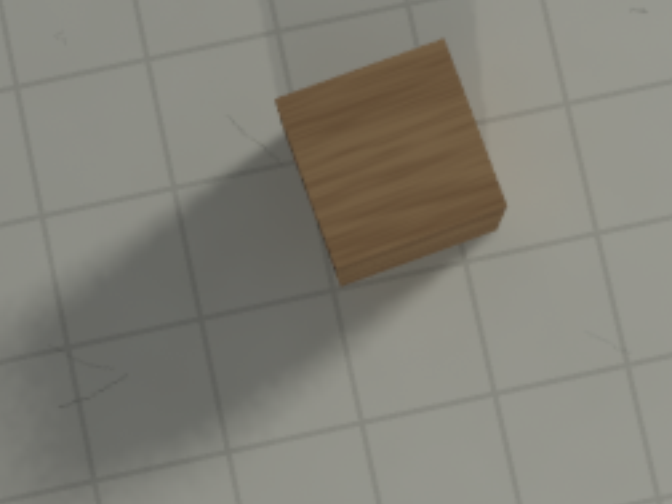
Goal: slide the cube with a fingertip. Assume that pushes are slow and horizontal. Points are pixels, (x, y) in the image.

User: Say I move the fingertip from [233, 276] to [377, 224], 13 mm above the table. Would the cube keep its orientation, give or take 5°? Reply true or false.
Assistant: false
